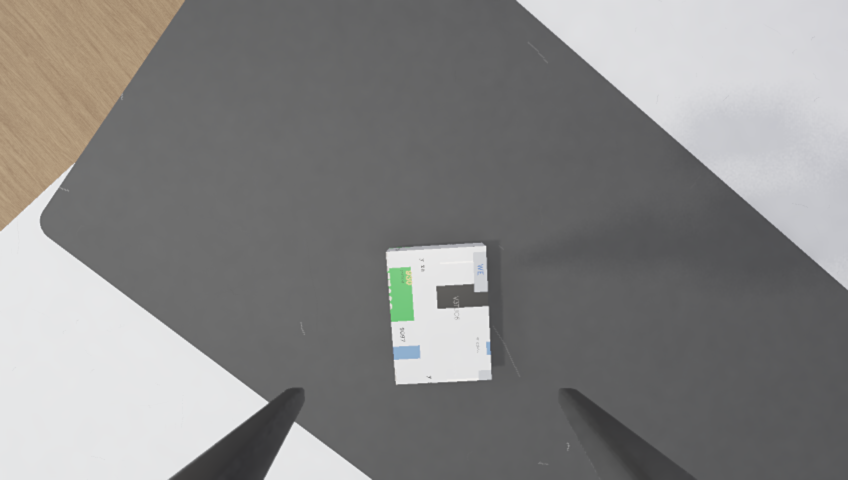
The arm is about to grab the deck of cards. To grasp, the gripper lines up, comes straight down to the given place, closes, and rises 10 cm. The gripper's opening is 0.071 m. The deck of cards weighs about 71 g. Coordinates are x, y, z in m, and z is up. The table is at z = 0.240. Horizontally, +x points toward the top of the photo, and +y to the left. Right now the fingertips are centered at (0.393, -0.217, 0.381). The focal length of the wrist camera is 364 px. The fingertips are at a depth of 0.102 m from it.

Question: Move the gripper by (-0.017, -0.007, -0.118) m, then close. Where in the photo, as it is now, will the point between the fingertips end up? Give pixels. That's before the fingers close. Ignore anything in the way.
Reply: (441, 317)

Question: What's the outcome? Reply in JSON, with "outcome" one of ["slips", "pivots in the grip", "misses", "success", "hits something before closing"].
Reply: {"outcome": "misses"}

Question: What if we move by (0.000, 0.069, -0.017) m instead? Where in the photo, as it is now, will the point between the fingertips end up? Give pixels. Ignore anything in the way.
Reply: (222, 365)

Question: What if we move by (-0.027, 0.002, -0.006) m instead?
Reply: (422, 467)

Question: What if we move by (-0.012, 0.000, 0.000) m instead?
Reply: (430, 436)

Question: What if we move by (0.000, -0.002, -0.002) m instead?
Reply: (436, 390)

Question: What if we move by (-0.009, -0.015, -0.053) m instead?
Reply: (464, 348)

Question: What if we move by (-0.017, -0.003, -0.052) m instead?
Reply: (438, 367)

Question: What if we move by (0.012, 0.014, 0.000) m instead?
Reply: (379, 354)
